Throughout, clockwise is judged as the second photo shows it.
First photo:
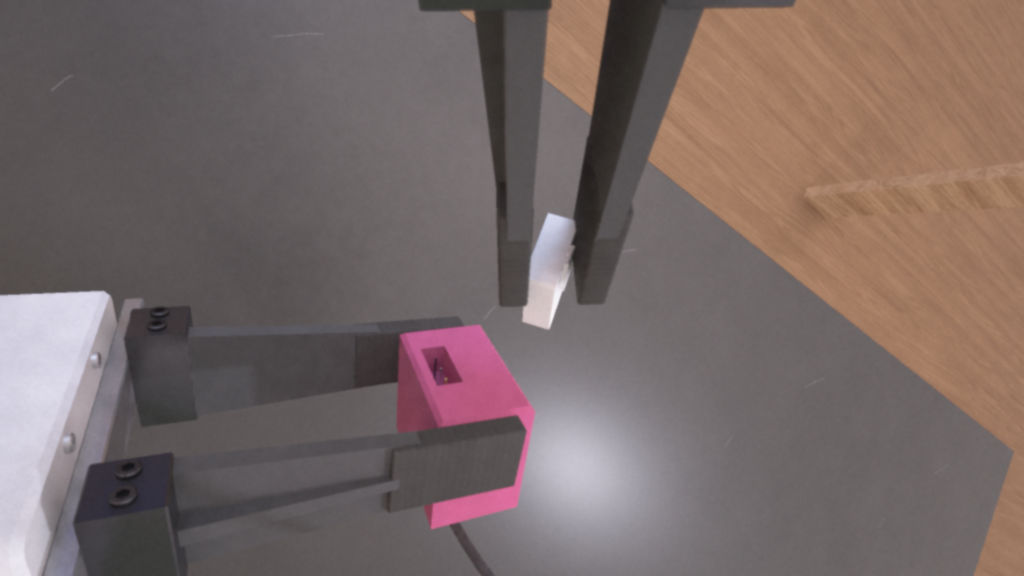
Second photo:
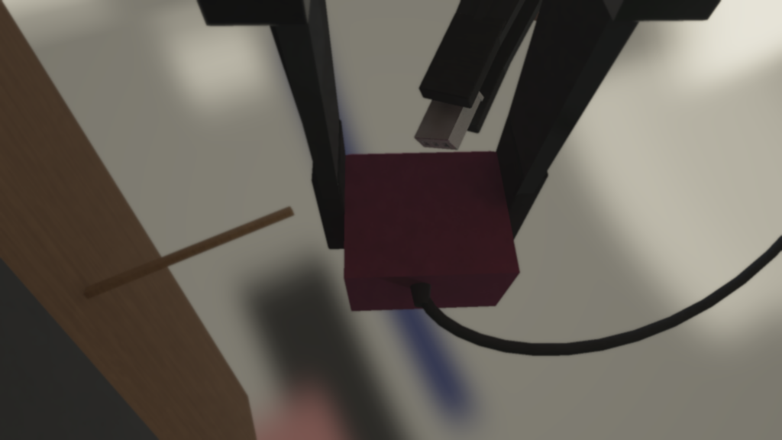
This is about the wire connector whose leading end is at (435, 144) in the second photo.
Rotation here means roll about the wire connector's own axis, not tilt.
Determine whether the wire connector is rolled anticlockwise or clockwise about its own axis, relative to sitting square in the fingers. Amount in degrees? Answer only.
Anticlockwise, 20.9 degrees

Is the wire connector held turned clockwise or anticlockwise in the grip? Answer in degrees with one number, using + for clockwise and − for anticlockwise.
-20.9

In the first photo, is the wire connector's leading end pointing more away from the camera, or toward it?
Away
